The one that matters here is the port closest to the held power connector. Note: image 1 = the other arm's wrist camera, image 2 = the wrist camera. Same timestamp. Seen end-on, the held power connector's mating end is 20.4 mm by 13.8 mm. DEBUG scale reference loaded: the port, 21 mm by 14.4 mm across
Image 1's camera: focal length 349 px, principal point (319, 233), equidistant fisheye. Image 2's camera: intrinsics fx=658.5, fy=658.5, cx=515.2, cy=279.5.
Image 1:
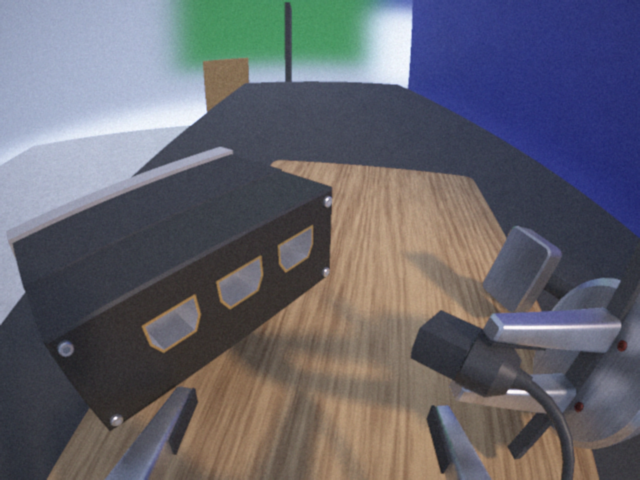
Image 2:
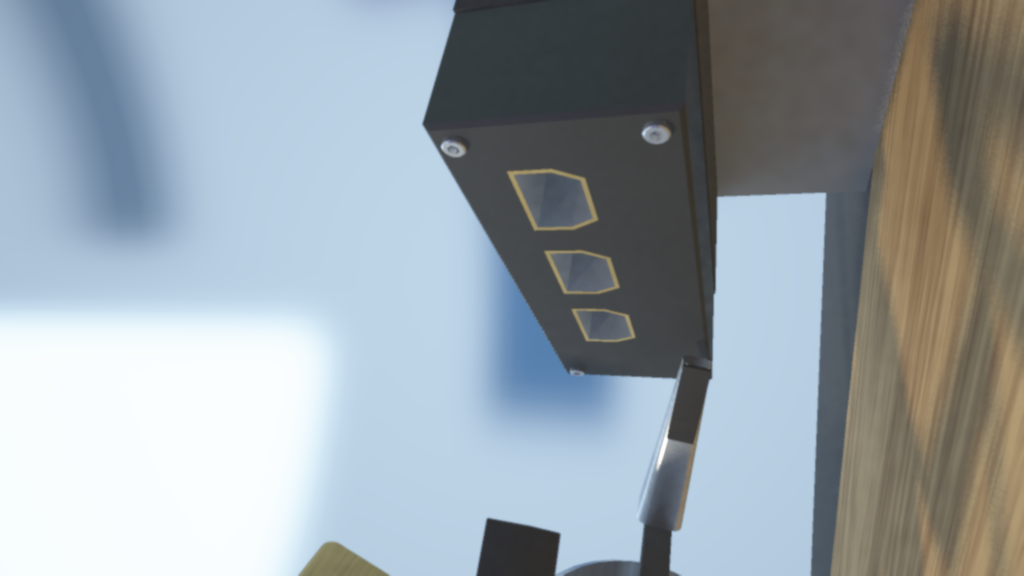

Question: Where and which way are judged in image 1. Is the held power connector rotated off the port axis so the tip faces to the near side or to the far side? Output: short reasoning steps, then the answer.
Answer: If it were straight, the held power connector would be seen about 80° from end-on
It's seen about 78° from end-on
Its back end leans 80 - 78 = 2° to the near side, so its tip points to the far side
Final answer: far side
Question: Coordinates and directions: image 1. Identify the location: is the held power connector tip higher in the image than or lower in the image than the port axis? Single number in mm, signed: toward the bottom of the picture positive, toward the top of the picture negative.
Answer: 7.8
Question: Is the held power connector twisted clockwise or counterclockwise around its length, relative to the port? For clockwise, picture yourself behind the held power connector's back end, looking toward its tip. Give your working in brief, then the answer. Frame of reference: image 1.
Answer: Across its tip, its midline runs from (418, 350) to (430, 317)
Matched to the port, that would run from (420, 347) to (428, 320)
So it's rolled about 18° clockwise
Final answer: clockwise
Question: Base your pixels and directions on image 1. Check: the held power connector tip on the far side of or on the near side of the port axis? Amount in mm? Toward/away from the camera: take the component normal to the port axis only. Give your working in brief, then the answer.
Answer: Image 1: tip at (424, 334), port at (296, 250)
Image 2: tip at (522, 529), port at (556, 201)
Let g be the gap along the axis, d the offset away from image 1's camera, and s the offset downward in image 1
s ≈ 7.8 mm
In image 1 it looks 52.7 mm out along the axis: 0.82 g + 0.57 d - 0.02 s = 52.7
In image 2 it looks 63.2 mm out along the axis: 0.82 g - 0.52 d + 0.25 s = 63.2
Solving: g = 69.8 mm, d = -7.7 mm
Final answer: 7.7 mm to the near side
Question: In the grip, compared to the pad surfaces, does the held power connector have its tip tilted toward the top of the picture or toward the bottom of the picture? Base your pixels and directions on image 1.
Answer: down
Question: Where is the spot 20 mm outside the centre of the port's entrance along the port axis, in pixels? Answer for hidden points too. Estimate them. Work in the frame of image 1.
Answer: (331, 266)
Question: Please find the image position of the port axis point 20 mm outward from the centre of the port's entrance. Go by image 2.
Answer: (543, 277)
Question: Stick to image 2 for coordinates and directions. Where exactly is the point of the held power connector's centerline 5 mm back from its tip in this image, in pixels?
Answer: (518, 557)
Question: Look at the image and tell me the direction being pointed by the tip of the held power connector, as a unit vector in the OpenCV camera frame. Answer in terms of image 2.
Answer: [0.17, -0.89, 0.43]
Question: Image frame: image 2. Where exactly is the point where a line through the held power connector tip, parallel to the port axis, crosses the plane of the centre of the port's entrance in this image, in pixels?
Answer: (567, 228)
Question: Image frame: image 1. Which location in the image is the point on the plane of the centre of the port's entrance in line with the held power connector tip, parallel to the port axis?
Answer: (279, 260)
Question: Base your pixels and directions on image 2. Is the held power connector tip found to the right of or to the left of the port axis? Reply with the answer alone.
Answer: right
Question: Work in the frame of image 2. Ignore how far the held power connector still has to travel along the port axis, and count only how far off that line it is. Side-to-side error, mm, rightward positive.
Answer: 3.5 mm
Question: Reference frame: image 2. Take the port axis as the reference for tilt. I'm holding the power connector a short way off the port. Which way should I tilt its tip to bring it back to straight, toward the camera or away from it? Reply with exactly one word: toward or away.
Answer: away
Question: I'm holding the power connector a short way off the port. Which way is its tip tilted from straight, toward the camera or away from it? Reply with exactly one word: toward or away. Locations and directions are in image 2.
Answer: toward
